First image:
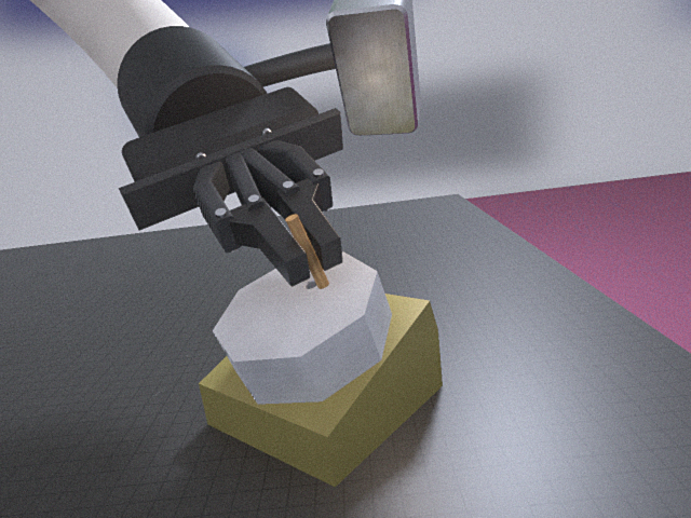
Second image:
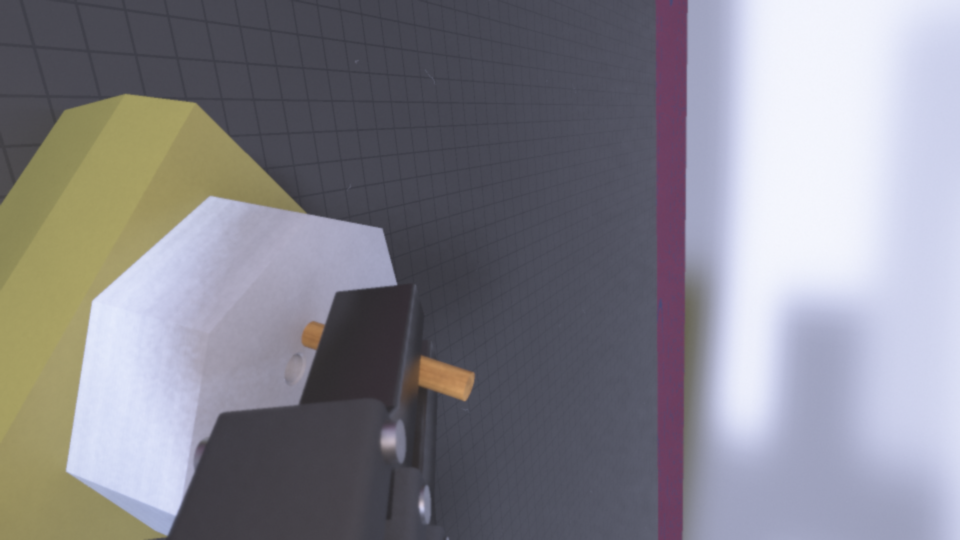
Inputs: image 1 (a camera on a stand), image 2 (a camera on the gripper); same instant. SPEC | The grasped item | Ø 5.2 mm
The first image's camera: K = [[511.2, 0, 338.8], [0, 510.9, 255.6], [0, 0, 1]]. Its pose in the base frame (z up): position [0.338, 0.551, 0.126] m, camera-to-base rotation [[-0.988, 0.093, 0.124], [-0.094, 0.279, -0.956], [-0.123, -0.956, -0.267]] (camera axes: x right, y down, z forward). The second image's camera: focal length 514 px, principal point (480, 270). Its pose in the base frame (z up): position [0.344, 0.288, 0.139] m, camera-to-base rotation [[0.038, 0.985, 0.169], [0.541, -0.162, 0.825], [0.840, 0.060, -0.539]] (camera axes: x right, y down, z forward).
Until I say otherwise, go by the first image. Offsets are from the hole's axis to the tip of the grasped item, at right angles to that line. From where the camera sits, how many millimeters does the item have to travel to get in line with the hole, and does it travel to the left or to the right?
4.7 mm, to the left
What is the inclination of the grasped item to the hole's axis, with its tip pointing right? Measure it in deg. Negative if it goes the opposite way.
3
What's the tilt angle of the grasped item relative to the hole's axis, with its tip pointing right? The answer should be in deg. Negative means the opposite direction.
3
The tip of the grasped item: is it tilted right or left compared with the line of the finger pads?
right
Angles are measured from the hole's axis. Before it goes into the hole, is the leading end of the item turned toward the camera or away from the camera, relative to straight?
toward
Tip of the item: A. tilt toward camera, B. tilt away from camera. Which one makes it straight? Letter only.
B
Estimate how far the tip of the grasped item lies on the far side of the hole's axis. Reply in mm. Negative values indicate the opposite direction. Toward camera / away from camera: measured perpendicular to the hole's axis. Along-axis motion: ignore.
-5.2
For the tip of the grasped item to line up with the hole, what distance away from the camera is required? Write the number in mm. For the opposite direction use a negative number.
5.2
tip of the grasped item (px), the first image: (323, 285)
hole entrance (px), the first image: (311, 284)
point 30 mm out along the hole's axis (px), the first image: (285, 224)
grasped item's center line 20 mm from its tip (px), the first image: (304, 245)
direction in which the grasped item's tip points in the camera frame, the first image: [0.36, 0.82, 0.45]
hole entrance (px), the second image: (295, 369)
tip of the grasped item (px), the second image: (310, 333)
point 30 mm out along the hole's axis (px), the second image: (441, 410)
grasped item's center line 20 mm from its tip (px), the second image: (401, 364)
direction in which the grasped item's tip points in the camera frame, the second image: [-0.93, -0.24, 0.28]
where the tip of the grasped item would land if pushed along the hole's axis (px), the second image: (308, 333)
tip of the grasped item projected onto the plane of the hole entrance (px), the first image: (323, 285)
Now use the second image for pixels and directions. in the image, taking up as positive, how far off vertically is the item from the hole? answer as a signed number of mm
+7.0 mm
